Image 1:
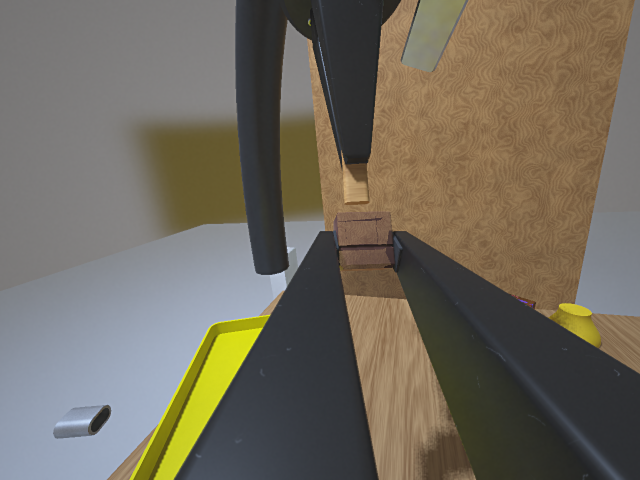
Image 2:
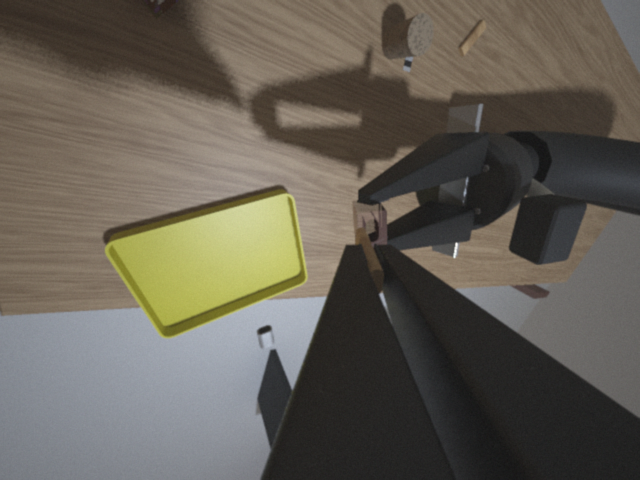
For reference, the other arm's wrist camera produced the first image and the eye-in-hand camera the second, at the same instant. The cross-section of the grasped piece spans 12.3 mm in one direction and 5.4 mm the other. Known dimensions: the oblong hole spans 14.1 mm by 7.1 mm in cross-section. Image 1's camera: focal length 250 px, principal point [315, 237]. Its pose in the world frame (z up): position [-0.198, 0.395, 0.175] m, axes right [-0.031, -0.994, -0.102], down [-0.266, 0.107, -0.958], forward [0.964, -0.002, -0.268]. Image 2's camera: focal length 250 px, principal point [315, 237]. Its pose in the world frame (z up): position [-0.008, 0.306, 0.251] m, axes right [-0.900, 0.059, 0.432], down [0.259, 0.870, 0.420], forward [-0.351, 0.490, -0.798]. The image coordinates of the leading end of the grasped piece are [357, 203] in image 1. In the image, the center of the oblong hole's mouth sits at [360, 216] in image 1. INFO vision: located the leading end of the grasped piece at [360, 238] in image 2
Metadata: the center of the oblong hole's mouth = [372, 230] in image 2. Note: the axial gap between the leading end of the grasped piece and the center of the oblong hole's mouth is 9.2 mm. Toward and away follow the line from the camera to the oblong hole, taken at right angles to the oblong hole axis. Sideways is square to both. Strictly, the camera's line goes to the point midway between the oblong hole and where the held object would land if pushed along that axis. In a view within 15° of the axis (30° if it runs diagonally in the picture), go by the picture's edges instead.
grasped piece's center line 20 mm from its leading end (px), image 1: [354, 165]
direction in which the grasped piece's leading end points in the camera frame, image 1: [0.03, 0.98, -0.19]
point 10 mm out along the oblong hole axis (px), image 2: [375, 238]
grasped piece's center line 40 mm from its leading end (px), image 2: [375, 282]
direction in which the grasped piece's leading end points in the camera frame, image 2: [0.01, -0.43, 0.90]
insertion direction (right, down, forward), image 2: [0.02, -0.43, 0.90]
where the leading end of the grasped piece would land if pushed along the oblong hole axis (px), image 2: [357, 230]
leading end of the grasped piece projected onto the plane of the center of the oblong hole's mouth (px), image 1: [358, 221]

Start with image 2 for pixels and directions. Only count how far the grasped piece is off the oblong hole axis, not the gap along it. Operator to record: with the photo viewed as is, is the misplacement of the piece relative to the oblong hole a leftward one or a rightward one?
Leftward

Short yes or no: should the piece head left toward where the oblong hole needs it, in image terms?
No

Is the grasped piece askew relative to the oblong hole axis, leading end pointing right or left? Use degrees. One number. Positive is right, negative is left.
-0.3

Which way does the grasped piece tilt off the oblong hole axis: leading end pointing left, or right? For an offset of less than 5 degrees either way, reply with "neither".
neither

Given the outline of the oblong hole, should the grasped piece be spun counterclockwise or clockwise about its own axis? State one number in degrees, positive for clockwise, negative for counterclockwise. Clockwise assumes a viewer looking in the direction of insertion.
-6.3

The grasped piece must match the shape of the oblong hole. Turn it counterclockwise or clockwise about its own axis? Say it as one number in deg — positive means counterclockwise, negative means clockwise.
6.3
